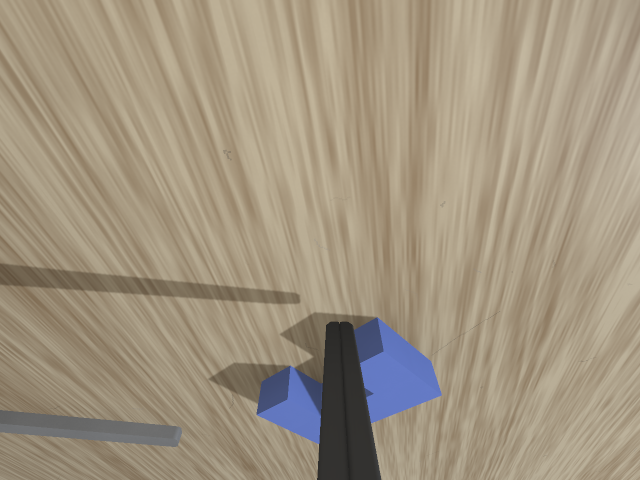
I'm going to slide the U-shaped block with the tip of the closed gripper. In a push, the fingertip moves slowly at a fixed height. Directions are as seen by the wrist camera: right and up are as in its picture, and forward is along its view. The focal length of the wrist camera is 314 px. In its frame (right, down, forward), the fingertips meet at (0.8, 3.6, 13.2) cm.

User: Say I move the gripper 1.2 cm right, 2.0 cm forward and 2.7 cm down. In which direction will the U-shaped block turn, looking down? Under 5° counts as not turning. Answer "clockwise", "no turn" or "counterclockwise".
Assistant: clockwise

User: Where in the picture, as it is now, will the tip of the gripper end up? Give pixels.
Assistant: (362, 371)

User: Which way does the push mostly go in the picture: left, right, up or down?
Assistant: down

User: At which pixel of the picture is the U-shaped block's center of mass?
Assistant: (348, 390)
